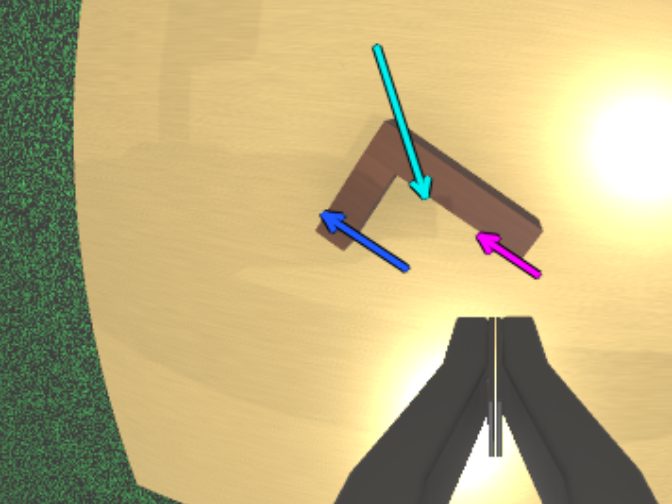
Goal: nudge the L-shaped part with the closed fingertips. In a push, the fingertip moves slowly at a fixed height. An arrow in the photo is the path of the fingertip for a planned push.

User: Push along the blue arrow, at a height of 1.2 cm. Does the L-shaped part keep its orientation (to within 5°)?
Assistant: No
